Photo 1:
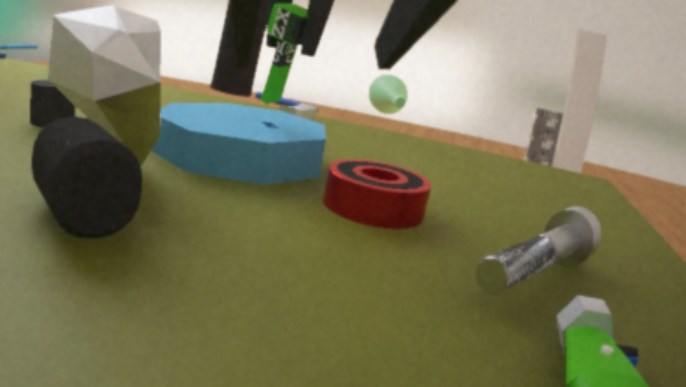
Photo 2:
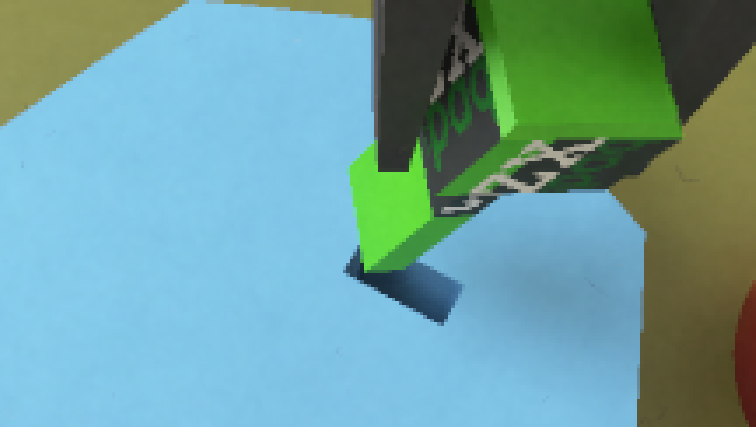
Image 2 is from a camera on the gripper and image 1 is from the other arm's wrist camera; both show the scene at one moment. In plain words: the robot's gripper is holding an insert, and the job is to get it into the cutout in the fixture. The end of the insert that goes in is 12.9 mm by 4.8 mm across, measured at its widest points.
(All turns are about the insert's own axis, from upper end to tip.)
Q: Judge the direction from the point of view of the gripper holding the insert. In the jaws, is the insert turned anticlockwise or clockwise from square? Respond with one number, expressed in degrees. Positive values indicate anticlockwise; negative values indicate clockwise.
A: 7
